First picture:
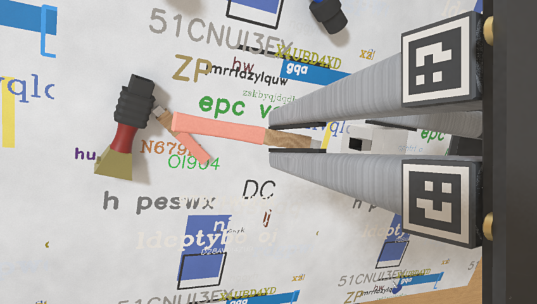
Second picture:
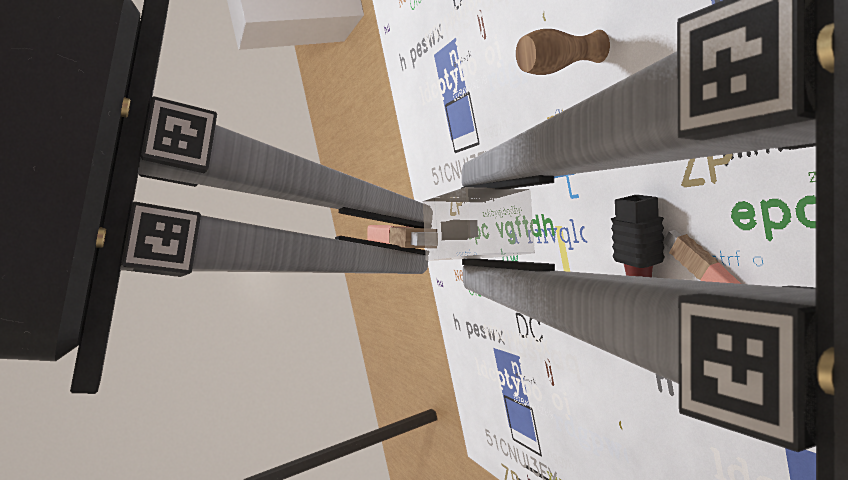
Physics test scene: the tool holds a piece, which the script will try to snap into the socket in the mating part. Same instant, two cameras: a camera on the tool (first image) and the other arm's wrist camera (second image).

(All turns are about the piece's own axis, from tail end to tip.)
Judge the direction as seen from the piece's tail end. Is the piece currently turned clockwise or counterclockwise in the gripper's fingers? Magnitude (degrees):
7° clockwise
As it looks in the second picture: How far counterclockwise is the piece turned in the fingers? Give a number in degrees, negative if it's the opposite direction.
7
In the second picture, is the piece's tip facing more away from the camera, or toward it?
toward
